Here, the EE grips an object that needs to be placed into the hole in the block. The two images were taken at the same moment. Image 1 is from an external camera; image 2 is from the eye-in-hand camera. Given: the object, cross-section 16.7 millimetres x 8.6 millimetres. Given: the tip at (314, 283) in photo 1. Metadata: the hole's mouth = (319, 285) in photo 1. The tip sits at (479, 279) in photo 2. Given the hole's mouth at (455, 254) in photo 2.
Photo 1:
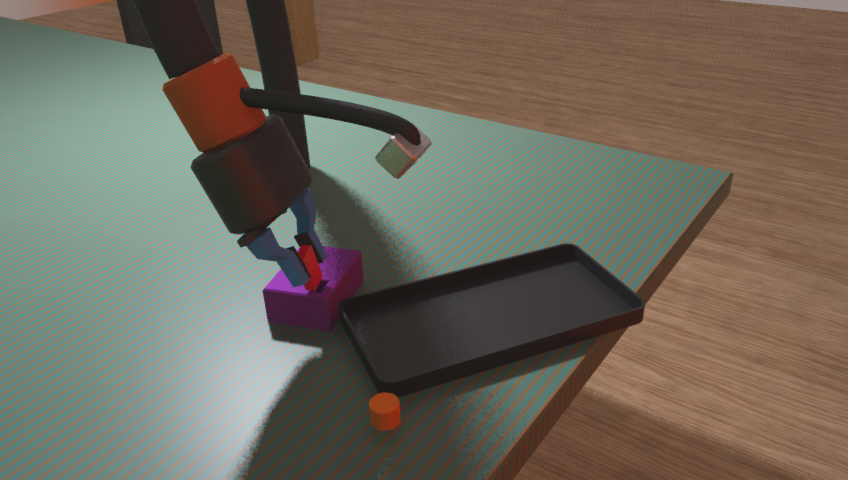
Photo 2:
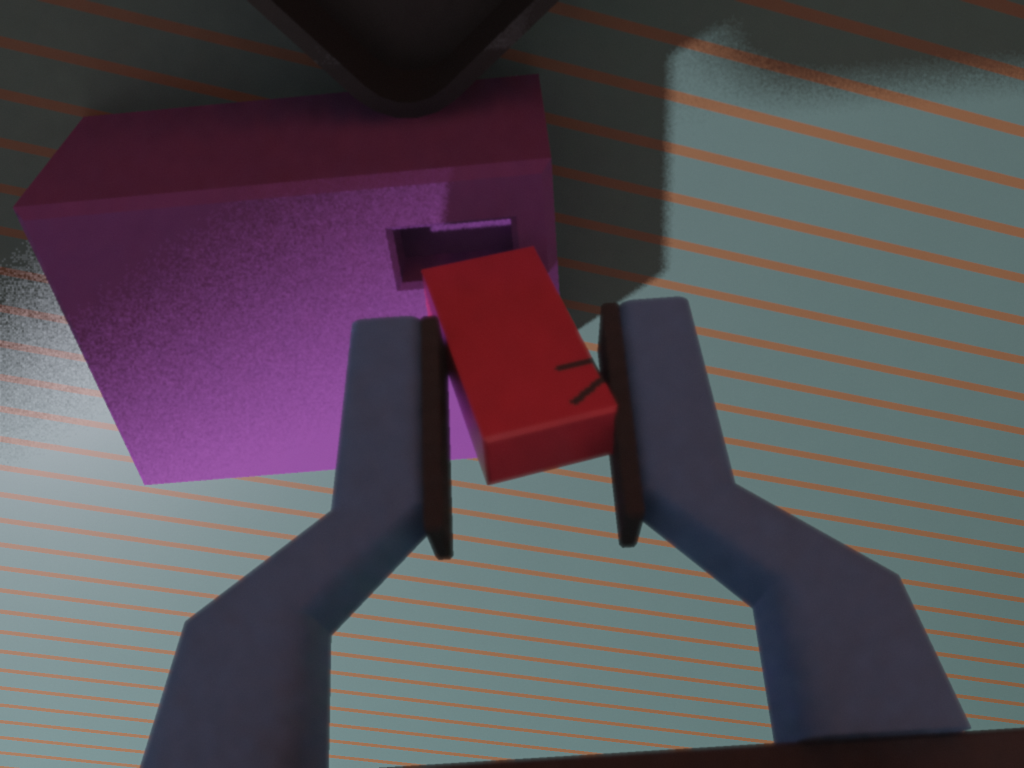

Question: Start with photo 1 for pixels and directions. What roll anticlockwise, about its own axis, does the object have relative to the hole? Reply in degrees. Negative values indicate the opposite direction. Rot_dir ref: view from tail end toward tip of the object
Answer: -1

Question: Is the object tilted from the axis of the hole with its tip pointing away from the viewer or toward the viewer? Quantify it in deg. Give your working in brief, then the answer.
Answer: If it were straight, the object would be seen about 57° from end-on
It's seen about 48° from end-on
Its tail end leans 57 - 48 = 9° toward the viewer, so its tip points away from the viewer
=> 9° away

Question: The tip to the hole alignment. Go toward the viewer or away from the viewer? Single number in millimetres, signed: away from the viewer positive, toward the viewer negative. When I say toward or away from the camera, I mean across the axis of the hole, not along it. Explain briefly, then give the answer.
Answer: Photo 1: tip at (314, 283), hole at (319, 285)
Photo 2: tip at (479, 279), hole at (455, 254)
Let g be the gap along the axis, d the offset away from photo 1's camera, and s the offset to the right in photo 1
s ≈ -3.3 mm
In photo 1 it looks 2.4 mm out along the axis: 0.84 g + 0.54 d = 2.4
In photo 2 it looks 3.6 mm across the axis (right is positive): -0.81 d - 0.58 s = 3.6
Solving: g = 4.2 mm, d = -2.1 mm
=> +2.1

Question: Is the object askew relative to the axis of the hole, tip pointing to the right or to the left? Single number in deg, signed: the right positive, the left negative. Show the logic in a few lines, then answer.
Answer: Tip at (314, 283)
30 mm back along its center line: (304, 256)
If it were straight, that would be at (310, 251)
The difference has a component of 7.0 px to the left
At about 1.28 px/mm, that's 7.0 / 1.28 = 5.5 mm
Its tail end leans asin(5.5 / 30) = 11° that way, so its tip points to the right
=> +11
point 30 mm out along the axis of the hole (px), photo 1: (315, 254)
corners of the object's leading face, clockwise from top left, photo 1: (314, 276), (322, 276), (315, 290), (306, 289)
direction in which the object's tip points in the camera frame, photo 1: [0.17, 0.73, 0.66]
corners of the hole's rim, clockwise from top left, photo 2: (392, 232), (510, 222), (515, 275), (401, 285)
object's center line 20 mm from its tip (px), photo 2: (517, 367)
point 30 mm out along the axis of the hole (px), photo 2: (451, 381)
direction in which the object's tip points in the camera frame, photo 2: [-0.27, -0.65, 0.71]
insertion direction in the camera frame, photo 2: [-0.03, -0.63, 0.78]
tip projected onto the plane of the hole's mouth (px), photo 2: (479, 263)
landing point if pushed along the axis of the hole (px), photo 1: (315, 287)

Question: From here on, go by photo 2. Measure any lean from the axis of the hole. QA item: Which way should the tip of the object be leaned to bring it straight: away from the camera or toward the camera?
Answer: The tip should be leaned 3° away from the camera.
